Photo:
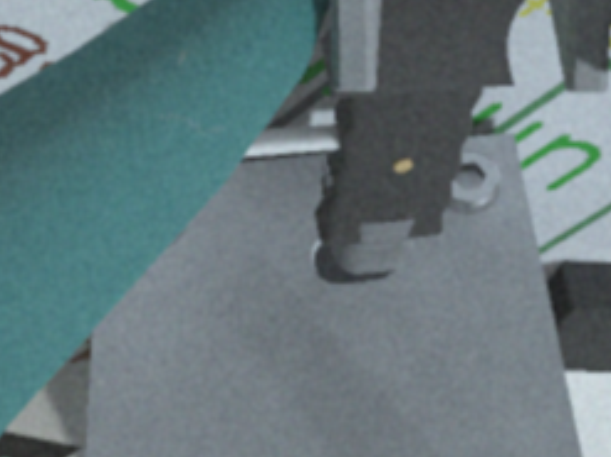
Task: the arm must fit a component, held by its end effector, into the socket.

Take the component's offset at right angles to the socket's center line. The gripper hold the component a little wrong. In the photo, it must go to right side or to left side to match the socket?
Left side

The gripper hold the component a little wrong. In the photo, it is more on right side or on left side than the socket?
Right side

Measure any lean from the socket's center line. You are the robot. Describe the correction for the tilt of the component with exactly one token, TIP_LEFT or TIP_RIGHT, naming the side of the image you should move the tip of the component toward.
TIP_RIGHT

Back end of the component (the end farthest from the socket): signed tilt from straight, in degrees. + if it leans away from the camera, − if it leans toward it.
3.9°

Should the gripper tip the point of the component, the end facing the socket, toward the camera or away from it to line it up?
Away from it

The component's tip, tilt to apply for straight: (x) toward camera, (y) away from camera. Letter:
y

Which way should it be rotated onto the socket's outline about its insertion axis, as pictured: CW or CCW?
CW
